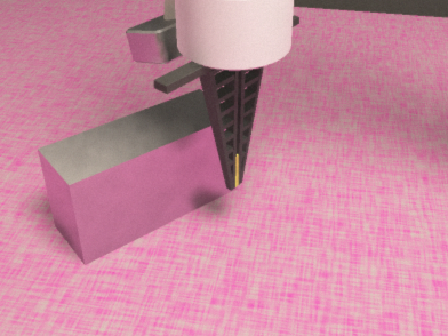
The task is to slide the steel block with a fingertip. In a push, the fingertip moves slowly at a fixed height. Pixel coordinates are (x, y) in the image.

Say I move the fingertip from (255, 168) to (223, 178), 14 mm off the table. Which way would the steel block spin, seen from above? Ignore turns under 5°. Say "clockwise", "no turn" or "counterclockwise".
no turn
